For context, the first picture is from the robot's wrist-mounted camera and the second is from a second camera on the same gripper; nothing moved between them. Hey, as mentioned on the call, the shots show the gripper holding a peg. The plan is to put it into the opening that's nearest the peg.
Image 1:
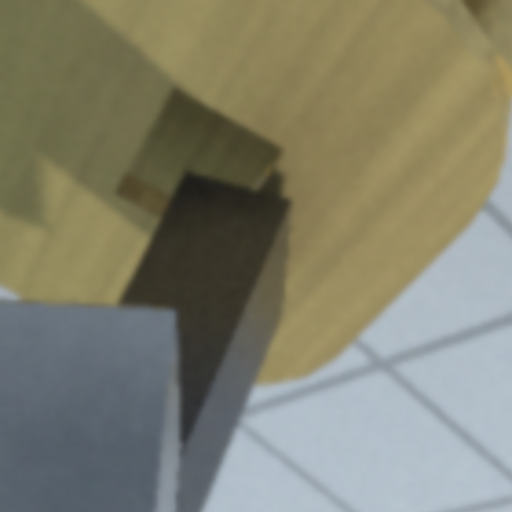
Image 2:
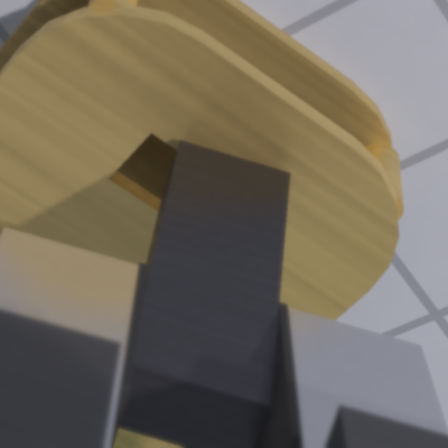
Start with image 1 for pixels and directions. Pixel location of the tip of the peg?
(236, 245)

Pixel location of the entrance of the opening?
(195, 172)

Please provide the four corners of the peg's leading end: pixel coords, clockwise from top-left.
(185, 170), (292, 199), (283, 314), (186, 287)

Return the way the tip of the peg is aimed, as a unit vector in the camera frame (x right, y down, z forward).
[0.30, -0.75, 0.59]

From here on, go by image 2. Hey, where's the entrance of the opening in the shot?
(177, 187)

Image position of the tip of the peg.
(225, 183)

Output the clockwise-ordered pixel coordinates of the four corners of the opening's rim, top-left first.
(151, 132), (246, 196), (201, 240), (108, 179)

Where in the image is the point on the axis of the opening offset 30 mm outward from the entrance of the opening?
(141, 389)

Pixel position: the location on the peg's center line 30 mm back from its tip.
(192, 384)

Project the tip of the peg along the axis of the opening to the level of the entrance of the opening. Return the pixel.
(226, 175)

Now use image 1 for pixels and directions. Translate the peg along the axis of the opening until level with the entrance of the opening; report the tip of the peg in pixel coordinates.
(243, 231)

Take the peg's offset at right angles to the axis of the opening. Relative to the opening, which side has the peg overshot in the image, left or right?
Right

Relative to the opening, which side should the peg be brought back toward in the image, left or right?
Left

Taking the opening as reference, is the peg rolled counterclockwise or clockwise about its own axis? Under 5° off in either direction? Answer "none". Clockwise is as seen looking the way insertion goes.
Counterclockwise

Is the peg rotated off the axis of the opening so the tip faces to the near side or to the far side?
Far side

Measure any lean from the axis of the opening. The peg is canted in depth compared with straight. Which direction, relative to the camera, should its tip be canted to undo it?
Toward the camera

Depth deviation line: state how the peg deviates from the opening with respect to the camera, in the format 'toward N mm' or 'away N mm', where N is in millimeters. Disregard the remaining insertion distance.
away 3.6 mm

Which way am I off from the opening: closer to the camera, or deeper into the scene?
Deeper into the scene.

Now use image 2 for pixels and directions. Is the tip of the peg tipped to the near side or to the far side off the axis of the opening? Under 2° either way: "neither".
neither
